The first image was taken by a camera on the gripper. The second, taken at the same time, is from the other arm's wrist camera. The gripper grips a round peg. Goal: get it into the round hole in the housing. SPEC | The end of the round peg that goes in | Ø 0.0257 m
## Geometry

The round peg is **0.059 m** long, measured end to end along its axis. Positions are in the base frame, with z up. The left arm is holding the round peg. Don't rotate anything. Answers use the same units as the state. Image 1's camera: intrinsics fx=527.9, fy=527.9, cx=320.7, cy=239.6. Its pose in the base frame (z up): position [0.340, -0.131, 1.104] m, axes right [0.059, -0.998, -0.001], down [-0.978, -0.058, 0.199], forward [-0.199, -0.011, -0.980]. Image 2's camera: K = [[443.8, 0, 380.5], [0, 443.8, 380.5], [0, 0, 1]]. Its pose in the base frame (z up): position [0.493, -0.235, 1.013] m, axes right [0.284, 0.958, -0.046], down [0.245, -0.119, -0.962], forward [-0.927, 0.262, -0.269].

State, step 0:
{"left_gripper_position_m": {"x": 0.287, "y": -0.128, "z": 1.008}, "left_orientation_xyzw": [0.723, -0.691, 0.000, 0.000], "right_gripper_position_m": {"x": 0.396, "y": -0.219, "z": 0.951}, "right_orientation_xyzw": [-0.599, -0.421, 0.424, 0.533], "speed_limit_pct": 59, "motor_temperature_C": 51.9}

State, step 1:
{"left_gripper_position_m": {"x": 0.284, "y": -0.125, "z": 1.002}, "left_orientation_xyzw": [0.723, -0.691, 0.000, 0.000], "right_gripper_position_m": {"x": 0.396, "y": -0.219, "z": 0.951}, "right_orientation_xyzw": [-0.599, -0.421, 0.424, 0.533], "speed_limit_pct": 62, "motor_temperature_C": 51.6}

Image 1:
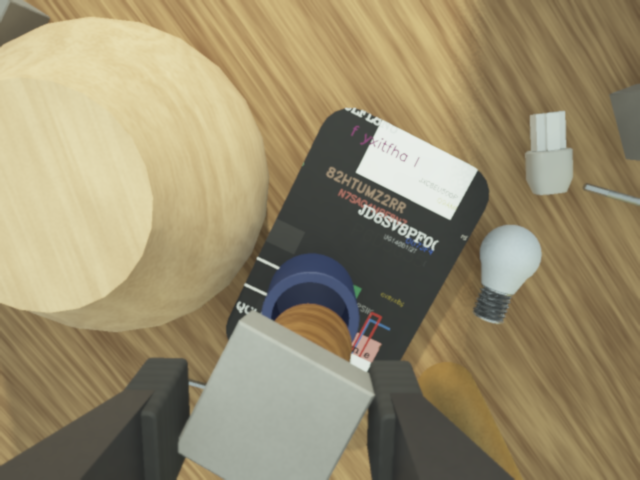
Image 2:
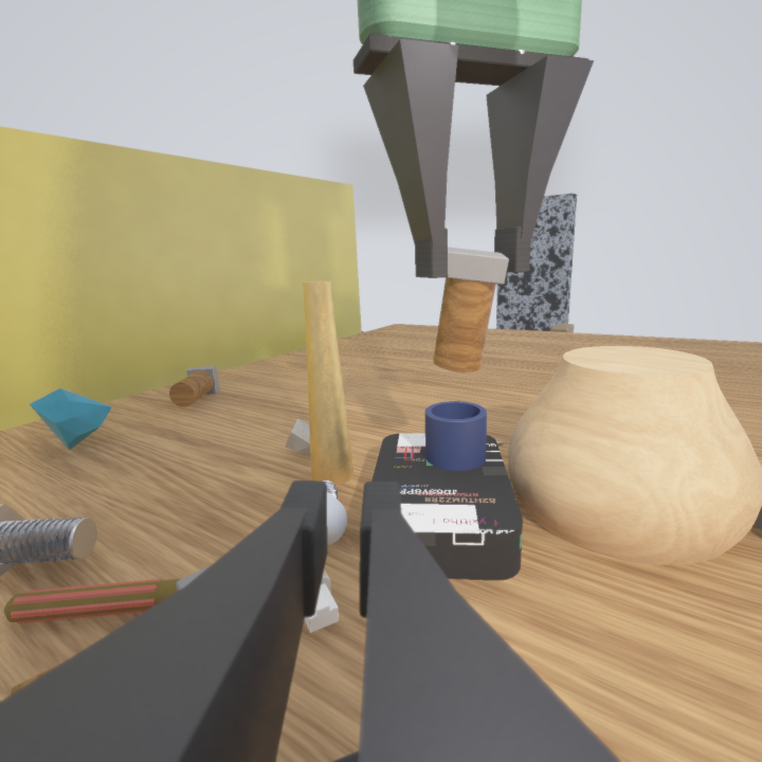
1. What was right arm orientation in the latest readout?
[-0.599, -0.421, 0.424, 0.533]
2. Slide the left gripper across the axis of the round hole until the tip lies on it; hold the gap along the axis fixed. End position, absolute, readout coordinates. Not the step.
{"x": 0.282, "y": -0.125, "z": 1.002}
